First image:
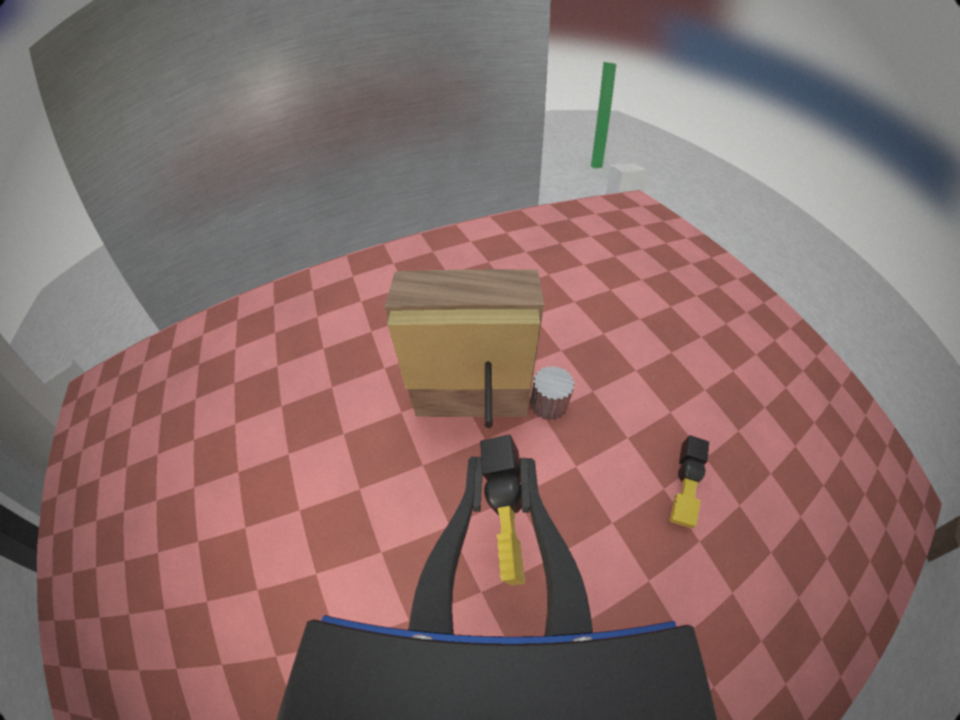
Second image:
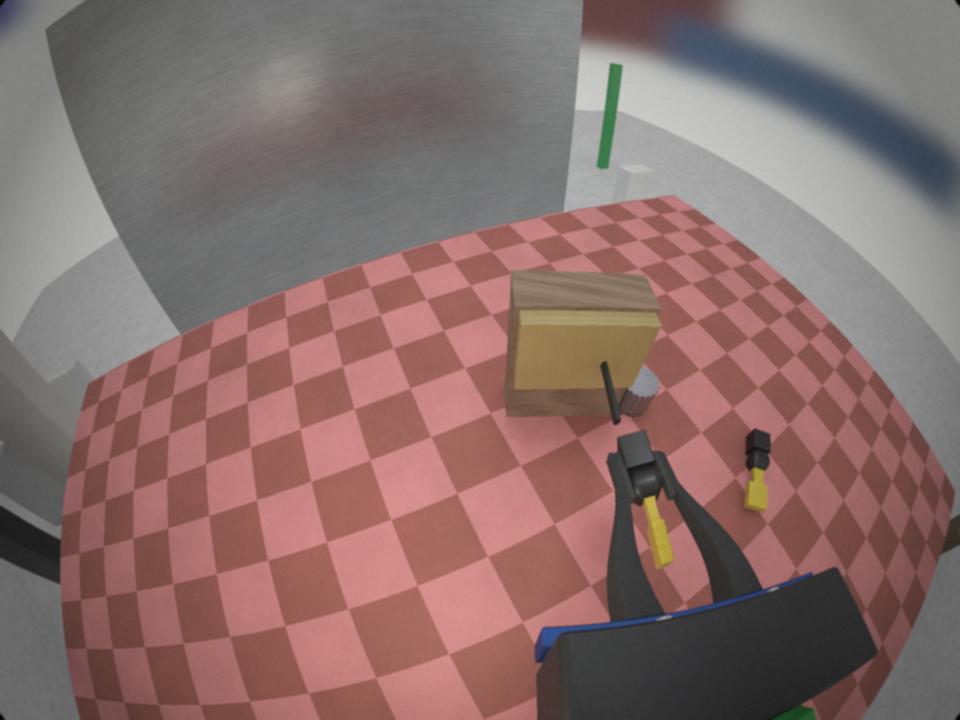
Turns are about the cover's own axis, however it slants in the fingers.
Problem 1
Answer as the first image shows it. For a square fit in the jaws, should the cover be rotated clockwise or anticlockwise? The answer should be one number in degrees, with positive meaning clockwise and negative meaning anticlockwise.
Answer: 17.1
